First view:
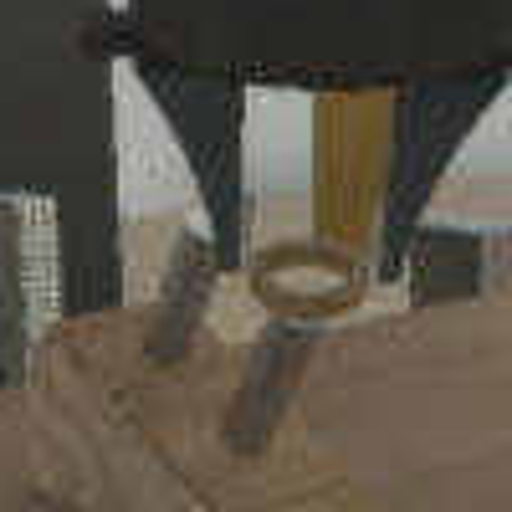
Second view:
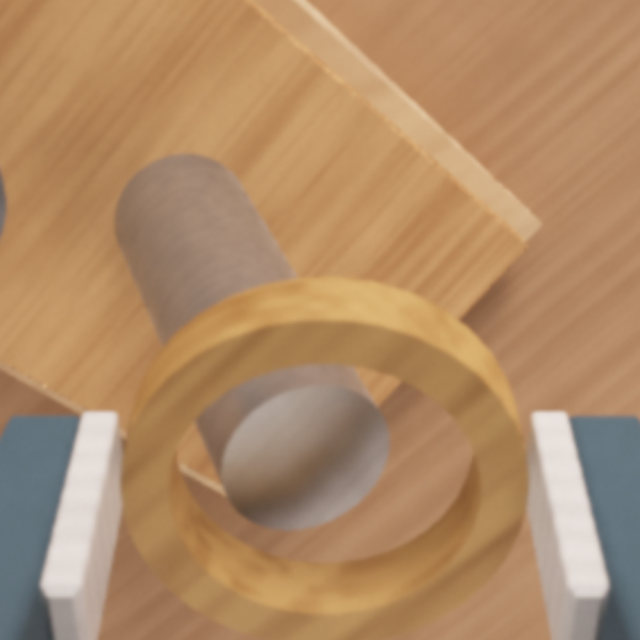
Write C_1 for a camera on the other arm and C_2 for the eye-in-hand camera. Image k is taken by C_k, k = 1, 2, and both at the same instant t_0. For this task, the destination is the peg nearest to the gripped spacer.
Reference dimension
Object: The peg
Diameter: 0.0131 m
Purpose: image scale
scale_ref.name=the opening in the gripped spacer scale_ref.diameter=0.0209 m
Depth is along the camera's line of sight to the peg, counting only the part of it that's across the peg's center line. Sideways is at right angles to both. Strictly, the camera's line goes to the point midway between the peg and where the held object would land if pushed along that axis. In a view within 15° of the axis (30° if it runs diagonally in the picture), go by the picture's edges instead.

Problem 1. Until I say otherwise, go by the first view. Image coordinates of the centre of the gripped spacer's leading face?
[307, 288]
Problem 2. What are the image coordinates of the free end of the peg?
[300, 312]
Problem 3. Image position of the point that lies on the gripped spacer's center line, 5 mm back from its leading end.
[308, 269]
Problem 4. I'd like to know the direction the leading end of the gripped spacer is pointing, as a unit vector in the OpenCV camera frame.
[0.03, 0.85, 0.53]
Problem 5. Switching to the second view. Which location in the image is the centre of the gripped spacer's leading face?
[324, 448]
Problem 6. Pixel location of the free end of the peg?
[306, 460]
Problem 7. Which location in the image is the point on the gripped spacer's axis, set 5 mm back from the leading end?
[324, 491]
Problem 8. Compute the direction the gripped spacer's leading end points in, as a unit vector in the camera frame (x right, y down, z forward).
[0.00, -0.61, 0.79]
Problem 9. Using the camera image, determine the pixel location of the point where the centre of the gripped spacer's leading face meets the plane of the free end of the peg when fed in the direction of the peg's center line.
[306, 415]
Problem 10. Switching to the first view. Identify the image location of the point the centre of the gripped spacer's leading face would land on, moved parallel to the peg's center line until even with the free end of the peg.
[301, 303]
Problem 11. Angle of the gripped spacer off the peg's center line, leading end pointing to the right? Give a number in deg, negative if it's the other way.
+18
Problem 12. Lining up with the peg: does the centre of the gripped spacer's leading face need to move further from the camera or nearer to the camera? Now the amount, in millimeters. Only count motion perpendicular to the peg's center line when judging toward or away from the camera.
4.0 mm nearer
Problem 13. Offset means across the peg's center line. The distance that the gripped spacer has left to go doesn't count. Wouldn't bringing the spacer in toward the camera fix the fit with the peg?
Yes
